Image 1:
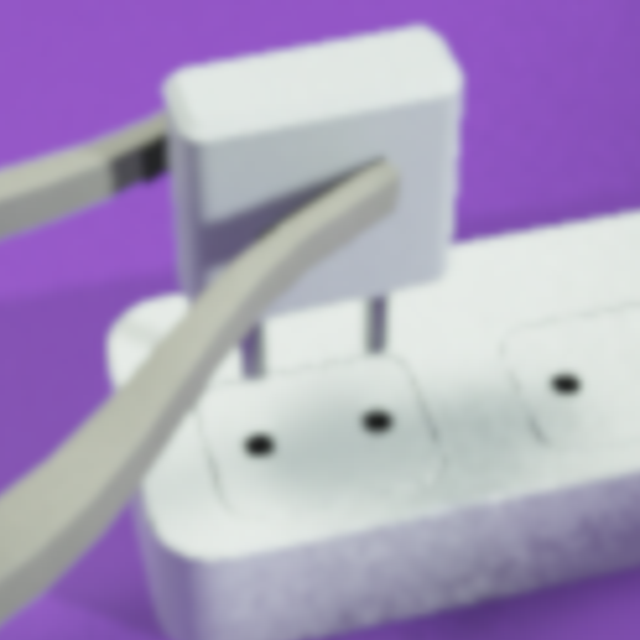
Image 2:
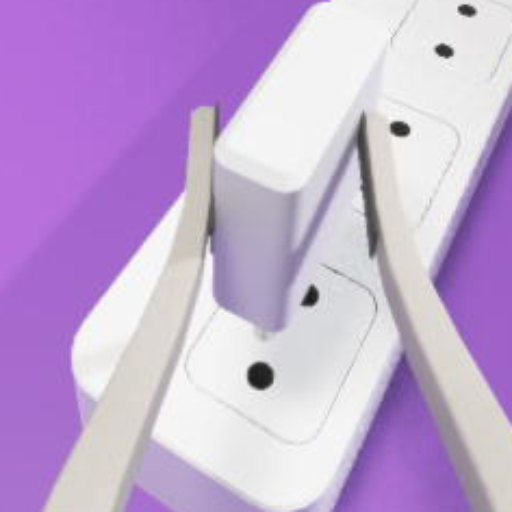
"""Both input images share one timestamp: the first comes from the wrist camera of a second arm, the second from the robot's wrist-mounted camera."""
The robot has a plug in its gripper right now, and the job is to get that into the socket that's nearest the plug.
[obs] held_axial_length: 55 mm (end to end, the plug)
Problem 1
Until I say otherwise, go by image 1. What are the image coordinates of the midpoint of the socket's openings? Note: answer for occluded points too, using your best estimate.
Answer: (318, 433)
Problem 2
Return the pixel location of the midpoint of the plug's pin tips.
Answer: (315, 360)
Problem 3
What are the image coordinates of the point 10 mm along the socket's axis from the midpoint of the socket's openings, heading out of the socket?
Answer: (318, 390)
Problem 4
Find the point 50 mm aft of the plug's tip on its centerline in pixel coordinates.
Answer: (314, 104)
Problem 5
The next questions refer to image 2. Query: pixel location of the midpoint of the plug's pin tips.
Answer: (287, 287)
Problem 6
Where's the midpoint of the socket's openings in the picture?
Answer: (284, 333)
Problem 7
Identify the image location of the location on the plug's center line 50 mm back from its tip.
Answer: (306, 102)
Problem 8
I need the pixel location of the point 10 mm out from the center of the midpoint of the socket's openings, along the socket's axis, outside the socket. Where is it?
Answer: (286, 305)
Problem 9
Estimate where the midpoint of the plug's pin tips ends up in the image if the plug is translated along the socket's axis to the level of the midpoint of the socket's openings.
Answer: (282, 335)
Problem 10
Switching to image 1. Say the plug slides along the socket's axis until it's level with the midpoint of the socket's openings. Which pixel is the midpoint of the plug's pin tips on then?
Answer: (315, 433)
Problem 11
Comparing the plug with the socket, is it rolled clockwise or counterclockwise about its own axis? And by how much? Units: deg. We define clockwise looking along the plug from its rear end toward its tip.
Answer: counterclockwise, 2°
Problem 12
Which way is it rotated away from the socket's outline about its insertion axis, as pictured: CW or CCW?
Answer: CCW
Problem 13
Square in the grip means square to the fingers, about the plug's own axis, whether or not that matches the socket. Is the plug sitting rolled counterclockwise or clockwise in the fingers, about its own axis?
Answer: clockwise
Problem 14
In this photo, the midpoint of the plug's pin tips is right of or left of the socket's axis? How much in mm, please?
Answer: left, 0.5 mm
